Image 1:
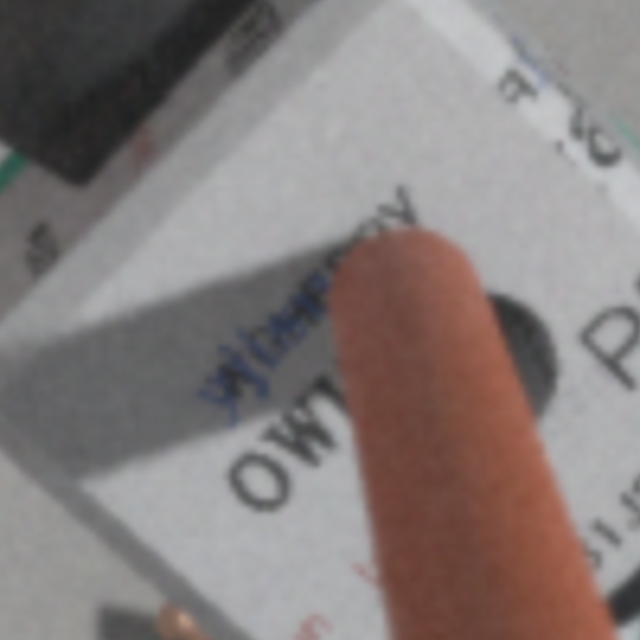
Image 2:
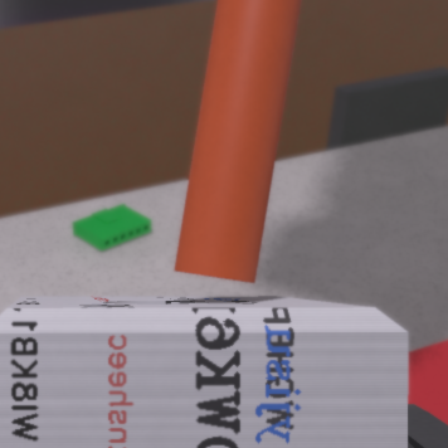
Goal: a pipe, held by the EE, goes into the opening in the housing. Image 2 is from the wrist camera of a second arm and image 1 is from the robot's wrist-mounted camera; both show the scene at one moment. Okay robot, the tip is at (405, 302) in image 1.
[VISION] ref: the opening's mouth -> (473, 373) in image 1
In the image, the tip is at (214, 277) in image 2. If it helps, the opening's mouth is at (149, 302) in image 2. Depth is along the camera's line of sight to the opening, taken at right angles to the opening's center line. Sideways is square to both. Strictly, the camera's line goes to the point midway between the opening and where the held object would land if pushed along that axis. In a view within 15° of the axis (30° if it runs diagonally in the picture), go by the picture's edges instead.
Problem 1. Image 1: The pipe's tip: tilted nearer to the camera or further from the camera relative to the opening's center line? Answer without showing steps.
further
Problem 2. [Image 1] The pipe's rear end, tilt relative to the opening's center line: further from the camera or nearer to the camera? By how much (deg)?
8.8° nearer
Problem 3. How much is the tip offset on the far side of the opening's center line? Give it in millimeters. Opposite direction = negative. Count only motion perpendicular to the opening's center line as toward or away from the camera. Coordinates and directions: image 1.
-5.9
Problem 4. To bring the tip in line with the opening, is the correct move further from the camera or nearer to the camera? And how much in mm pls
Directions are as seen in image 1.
5.9 mm further
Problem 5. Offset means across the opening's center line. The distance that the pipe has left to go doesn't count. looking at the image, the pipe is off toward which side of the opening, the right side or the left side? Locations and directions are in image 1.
the left side
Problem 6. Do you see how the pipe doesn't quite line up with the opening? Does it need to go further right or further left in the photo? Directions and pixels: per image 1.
It needs to go further right.
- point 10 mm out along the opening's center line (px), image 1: (507, 438)
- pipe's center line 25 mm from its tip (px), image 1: (434, 406)
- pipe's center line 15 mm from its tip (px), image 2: (239, 119)
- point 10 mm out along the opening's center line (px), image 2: (149, 197)
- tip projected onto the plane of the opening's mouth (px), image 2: (214, 302)
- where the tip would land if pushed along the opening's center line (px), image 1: (398, 288)
